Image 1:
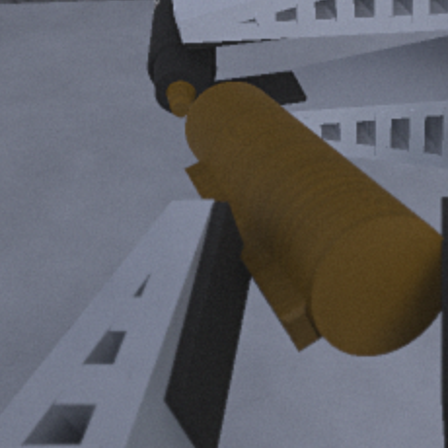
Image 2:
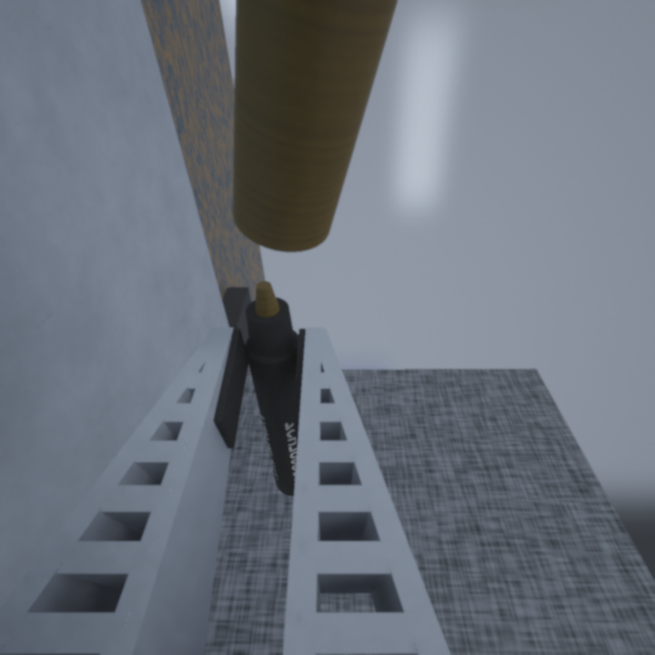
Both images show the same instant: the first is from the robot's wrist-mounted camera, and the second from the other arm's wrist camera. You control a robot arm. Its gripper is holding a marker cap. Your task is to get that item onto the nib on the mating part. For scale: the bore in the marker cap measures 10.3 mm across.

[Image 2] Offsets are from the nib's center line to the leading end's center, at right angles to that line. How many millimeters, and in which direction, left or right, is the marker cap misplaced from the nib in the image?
4.4 mm, right
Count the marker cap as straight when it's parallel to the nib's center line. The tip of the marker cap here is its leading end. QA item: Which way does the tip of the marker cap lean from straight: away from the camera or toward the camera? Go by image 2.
The tip leans 16° away from the camera.
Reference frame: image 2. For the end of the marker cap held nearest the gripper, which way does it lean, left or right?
right
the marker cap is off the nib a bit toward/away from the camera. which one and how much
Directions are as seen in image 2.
toward, 9.4 mm
